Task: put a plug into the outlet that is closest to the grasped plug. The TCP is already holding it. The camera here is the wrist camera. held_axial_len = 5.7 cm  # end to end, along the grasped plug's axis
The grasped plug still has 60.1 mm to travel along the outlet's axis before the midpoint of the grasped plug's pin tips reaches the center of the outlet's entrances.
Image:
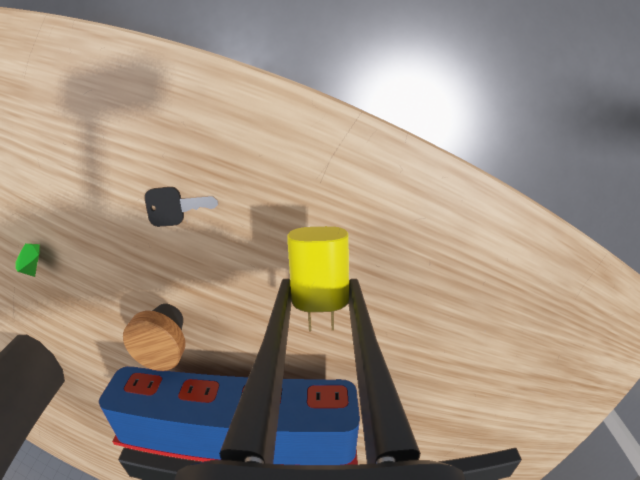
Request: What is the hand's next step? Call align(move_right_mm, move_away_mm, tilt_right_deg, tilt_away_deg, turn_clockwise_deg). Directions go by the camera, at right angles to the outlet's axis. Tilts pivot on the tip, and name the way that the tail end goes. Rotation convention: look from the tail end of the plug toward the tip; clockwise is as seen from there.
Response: align(4.2, 3.0, 2, -4, 0)
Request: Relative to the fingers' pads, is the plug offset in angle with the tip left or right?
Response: right
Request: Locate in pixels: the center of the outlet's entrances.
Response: (327, 396)
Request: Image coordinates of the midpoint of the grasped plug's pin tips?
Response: (321, 328)
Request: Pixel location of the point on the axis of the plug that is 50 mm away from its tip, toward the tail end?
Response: (318, 245)
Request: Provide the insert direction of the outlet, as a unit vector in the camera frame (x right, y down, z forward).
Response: [0.00, 0.93, 0.37]
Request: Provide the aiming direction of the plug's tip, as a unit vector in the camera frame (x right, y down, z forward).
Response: [0.03, 0.95, 0.31]
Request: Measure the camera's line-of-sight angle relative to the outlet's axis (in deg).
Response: 42.8°
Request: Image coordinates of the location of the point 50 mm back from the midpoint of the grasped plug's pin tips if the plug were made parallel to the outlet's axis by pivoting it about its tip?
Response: (321, 247)
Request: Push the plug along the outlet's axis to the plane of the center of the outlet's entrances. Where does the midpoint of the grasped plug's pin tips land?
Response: (321, 399)
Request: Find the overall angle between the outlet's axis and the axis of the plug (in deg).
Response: 4.3°
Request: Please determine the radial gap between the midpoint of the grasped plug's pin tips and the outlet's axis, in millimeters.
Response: 5.2 mm
